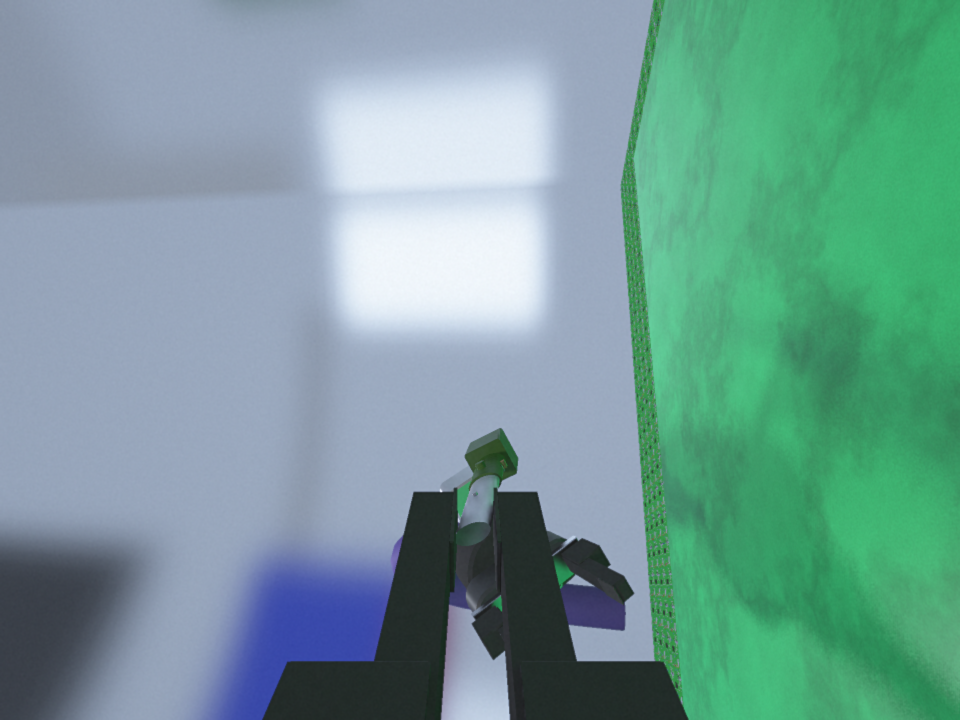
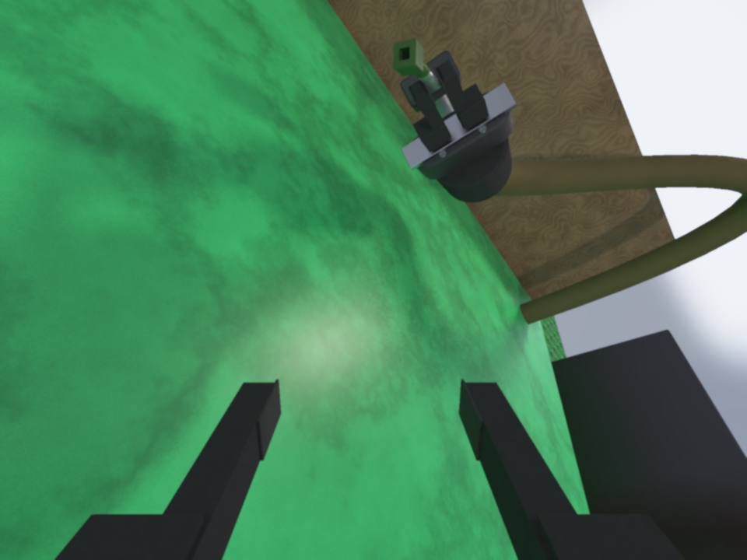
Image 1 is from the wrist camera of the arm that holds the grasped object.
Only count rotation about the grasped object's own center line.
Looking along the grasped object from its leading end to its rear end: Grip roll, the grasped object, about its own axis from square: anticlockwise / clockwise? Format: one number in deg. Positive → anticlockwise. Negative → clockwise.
-29

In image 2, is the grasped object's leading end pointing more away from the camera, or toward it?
toward

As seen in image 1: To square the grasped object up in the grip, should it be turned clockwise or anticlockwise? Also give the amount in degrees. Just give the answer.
29° clockwise
